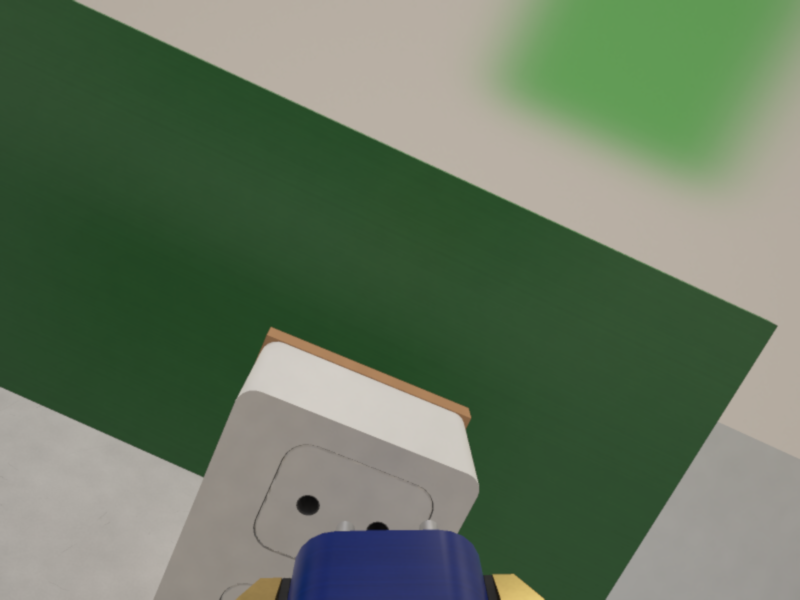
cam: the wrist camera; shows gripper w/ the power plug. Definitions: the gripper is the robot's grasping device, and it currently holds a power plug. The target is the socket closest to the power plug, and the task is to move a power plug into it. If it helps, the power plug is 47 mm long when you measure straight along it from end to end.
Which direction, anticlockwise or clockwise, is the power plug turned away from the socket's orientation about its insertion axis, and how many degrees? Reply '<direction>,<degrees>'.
anticlockwise,24
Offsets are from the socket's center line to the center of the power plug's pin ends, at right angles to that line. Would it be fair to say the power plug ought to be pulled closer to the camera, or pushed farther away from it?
pushed
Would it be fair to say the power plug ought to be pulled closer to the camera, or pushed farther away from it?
pushed
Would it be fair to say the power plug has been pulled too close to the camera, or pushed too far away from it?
pulled
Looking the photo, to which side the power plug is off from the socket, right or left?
Right
